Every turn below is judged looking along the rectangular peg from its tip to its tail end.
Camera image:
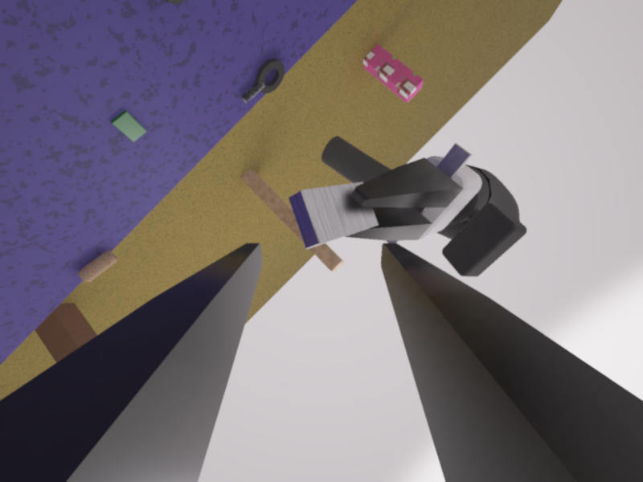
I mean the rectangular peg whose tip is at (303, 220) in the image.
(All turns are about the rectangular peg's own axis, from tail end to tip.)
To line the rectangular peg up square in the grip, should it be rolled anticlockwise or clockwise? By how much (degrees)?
anticlockwise, 30°
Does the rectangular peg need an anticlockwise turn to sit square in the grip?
yes
